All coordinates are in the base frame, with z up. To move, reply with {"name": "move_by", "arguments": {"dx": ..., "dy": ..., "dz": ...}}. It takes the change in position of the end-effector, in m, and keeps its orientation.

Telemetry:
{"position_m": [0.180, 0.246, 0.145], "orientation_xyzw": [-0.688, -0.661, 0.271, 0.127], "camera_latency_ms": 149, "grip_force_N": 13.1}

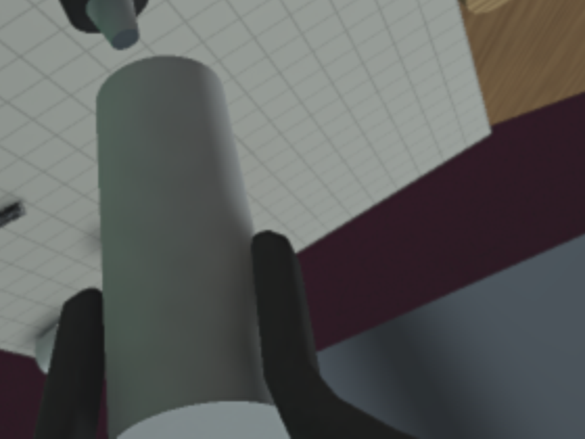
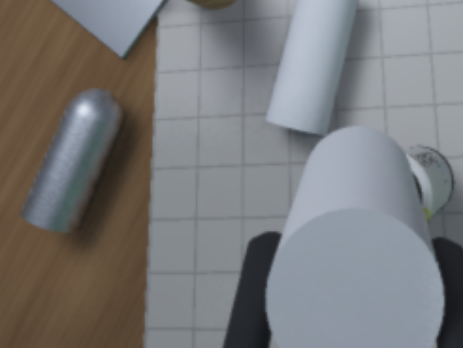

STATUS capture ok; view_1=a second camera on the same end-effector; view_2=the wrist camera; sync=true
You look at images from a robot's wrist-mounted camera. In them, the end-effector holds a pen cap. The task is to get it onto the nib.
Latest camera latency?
149 ms
